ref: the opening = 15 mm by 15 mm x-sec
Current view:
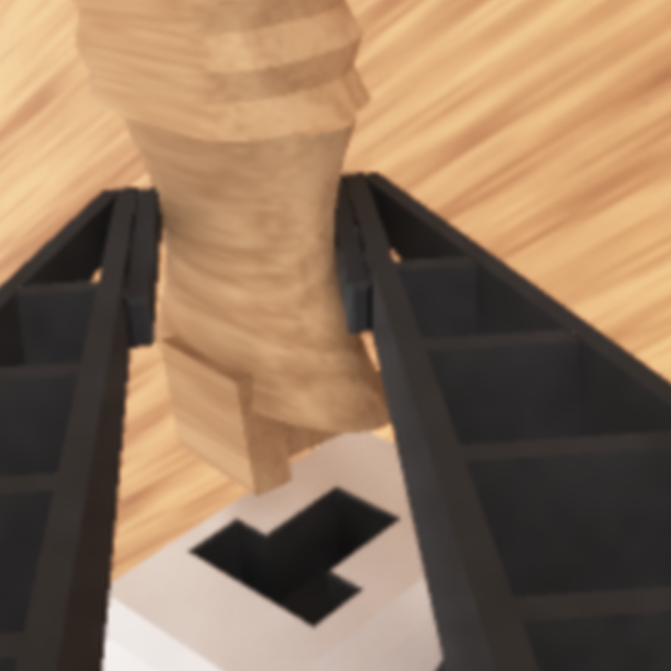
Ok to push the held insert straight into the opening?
Not yet. Swing the held insert's rear end 4 deg right and 7 deg towards the camera, pivoting on its tip. Roll it 11 deg counterclockwise, as seen from its rear end. Shift the held insert 2.1 mm right and 6.0 mm towards the camera. Then push it straight in.
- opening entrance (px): (310, 543)
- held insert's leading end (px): (278, 446)
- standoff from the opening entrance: 6.5 mm
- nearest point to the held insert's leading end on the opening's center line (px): (305, 483)
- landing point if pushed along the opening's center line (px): (283, 504)
